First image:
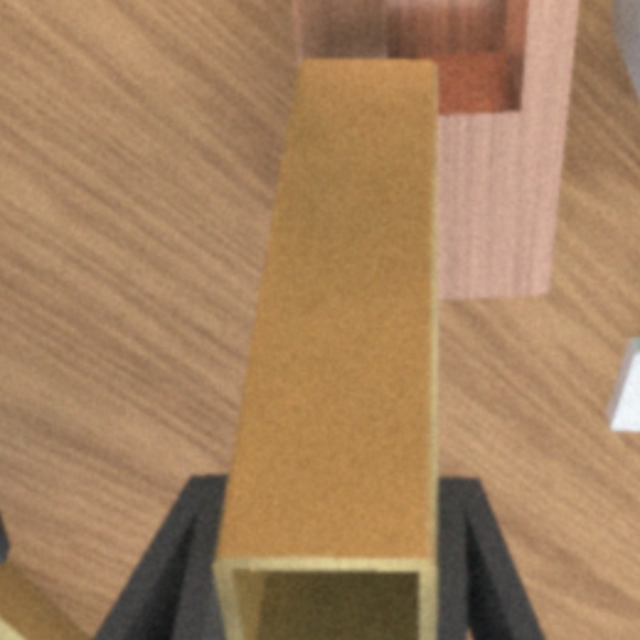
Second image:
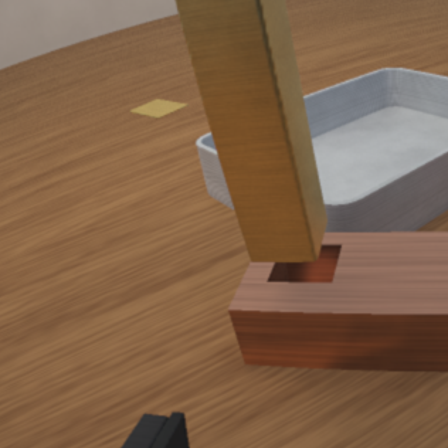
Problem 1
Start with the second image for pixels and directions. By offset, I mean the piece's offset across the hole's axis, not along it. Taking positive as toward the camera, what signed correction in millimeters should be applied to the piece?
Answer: -14.6 mm
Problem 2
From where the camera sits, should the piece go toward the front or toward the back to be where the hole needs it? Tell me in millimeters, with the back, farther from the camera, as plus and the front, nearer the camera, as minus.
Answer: +14.6 mm
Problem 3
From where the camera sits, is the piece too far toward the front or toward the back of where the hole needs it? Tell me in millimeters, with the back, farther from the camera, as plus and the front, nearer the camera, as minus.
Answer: -14.6 mm
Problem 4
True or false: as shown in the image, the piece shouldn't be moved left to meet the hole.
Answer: True
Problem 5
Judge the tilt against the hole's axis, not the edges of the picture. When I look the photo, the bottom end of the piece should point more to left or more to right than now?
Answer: left
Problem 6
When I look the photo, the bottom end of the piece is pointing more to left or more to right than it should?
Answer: right
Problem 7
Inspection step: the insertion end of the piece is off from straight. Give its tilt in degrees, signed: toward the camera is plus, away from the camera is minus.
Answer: -5°
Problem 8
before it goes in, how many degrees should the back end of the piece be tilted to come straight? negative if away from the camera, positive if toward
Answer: -5°
